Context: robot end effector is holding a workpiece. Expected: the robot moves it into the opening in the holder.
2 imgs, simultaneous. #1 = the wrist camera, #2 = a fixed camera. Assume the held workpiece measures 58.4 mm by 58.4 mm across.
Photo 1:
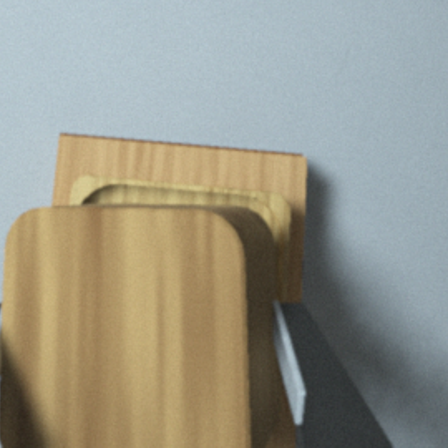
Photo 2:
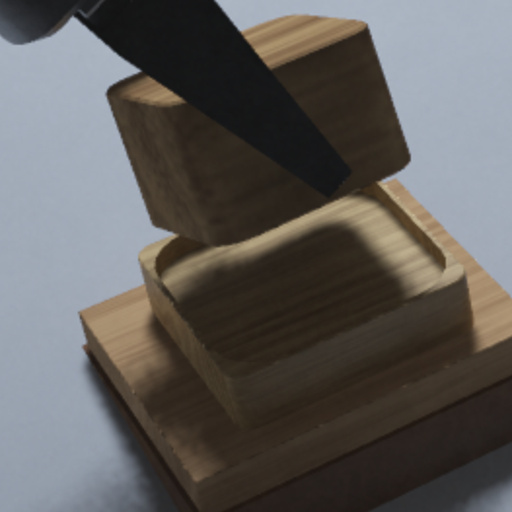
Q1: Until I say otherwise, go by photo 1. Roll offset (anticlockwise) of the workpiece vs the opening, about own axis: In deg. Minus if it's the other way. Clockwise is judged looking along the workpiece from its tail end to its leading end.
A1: 5
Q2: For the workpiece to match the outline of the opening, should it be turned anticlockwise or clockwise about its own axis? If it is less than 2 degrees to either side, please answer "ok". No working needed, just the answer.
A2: Clockwise
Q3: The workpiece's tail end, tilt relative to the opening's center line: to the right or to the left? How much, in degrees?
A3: Left, 21 degrees
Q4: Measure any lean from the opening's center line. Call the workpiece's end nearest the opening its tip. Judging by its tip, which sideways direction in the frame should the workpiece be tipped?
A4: Left
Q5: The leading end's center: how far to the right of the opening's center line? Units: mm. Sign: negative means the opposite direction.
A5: -2.1
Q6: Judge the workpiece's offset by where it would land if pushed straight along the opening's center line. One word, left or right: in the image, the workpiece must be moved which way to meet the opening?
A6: right
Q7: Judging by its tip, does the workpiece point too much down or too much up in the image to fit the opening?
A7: down
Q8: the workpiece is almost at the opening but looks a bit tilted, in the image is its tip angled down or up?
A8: its tip is angled down.
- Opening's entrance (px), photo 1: (173, 299)
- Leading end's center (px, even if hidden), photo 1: (169, 314)
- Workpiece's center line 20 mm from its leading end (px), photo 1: (144, 328)
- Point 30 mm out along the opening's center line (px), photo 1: (179, 322)
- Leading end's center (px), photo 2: (281, 193)
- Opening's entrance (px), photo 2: (299, 262)
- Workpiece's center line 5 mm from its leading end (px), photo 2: (275, 176)
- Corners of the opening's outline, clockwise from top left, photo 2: (139, 251), (356, 161), (464, 273), (233, 376)
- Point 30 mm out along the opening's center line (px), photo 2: (278, 171)
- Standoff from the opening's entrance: 21.6 mm
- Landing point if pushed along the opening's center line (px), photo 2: (295, 258)
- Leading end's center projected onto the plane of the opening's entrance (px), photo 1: (166, 298)
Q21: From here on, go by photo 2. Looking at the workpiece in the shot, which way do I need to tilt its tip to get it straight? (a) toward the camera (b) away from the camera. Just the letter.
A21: b
